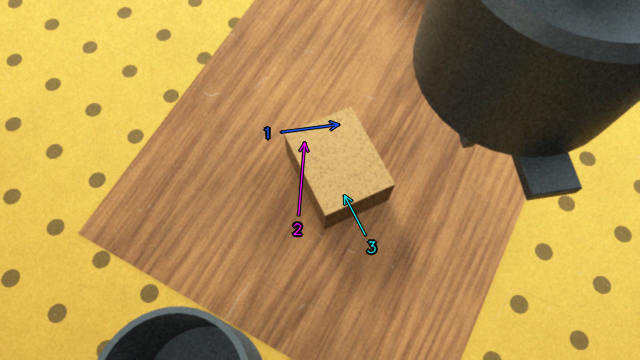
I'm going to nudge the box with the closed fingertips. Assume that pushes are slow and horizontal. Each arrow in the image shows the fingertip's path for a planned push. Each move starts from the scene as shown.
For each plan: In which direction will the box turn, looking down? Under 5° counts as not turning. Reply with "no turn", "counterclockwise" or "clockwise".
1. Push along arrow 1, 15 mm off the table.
clockwise
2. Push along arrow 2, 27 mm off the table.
clockwise
